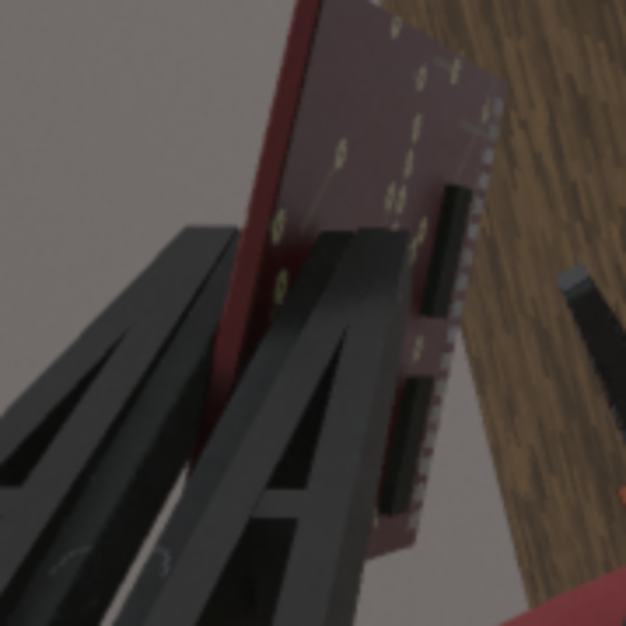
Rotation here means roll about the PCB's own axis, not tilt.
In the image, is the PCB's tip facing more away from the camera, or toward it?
Away

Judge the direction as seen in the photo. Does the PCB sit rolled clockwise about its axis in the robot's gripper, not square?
Yes

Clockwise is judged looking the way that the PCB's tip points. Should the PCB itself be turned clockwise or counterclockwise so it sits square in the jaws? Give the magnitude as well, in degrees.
Counterclockwise, 6 degrees
